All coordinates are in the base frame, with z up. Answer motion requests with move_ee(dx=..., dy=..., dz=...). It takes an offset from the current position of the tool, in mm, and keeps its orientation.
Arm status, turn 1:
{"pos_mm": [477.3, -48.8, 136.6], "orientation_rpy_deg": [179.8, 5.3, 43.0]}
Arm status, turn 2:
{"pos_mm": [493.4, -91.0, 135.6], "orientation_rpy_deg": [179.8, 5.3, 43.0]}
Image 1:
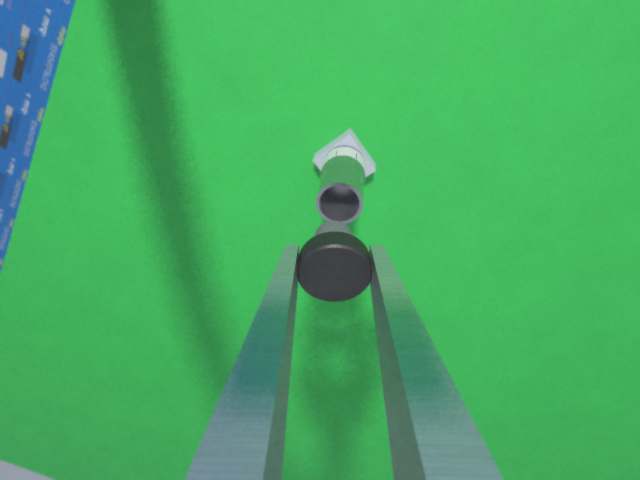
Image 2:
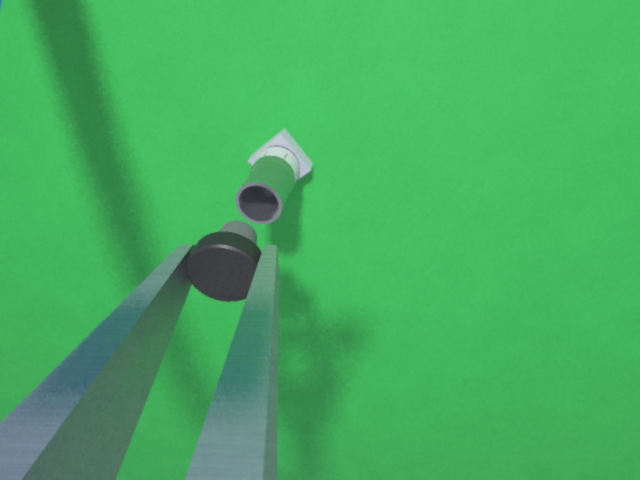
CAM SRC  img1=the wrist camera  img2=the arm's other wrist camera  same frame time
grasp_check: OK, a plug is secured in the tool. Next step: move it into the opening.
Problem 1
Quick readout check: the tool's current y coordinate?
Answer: -91.0 mm
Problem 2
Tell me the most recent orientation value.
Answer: [179.8, 5.3, 43.0]
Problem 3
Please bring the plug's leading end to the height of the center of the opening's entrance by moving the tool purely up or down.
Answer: move_ee(dx=0.0, dy=0.0, dz=-39.0)
